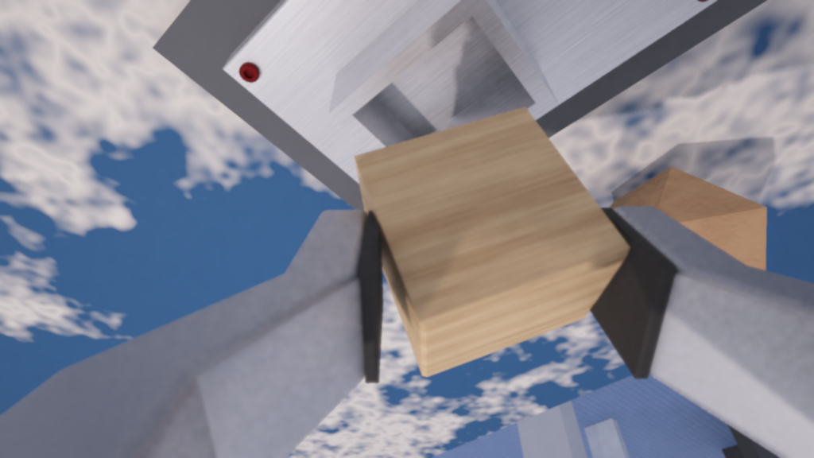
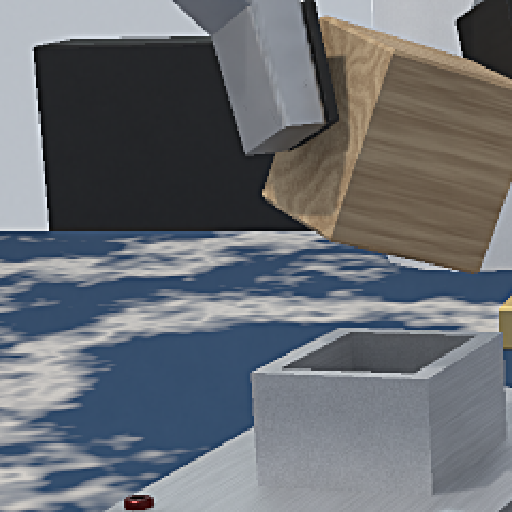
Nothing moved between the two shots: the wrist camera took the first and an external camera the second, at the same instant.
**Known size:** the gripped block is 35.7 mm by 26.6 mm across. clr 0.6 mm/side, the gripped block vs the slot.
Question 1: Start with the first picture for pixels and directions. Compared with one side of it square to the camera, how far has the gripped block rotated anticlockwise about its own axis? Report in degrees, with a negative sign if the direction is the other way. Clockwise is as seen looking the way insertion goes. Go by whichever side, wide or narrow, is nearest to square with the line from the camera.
-18
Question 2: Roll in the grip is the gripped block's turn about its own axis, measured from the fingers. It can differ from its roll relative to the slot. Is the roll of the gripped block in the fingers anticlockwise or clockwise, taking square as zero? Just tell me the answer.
Anticlockwise
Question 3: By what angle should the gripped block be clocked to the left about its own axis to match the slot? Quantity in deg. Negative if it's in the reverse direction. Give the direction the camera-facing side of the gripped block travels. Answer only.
36
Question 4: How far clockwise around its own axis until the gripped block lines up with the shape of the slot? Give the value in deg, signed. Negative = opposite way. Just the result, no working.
-36
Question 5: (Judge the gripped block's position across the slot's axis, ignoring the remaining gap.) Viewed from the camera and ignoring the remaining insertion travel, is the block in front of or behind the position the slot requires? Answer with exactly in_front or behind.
behind
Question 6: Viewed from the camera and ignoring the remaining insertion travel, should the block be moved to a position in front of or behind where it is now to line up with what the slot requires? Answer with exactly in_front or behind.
in_front
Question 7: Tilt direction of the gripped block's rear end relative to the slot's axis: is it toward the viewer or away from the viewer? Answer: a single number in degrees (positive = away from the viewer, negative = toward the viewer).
14
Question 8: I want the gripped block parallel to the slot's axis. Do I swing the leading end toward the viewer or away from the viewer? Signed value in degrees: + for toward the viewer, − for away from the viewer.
-14
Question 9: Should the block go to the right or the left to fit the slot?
It should go to the right.
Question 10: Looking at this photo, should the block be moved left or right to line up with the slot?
It should be moved right.
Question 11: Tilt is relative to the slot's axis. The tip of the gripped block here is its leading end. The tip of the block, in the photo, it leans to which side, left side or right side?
left
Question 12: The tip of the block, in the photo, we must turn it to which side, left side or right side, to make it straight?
right
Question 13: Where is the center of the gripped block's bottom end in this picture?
[439, 172]
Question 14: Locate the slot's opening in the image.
[443, 109]
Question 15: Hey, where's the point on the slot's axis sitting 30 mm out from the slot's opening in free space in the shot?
[454, 183]
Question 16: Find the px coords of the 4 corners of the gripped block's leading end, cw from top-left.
[357, 154], [519, 108], [503, 186], [371, 228]
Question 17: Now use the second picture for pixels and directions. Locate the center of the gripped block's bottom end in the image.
[369, 237]
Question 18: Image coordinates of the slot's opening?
[381, 351]
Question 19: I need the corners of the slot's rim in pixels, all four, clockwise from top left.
[279, 368], [350, 331], [477, 335], [414, 373]
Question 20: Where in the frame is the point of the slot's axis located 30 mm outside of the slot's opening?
[373, 199]
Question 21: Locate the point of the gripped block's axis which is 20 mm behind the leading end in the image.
[403, 139]
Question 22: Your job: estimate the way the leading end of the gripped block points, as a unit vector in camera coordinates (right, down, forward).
[-0.34, 0.91, 0.25]
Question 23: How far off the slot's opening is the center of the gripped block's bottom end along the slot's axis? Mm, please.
23.2 mm
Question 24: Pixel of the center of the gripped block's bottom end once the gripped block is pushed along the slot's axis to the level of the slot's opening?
[375, 355]
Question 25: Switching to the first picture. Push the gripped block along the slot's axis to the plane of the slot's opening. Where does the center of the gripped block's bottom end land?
[433, 117]
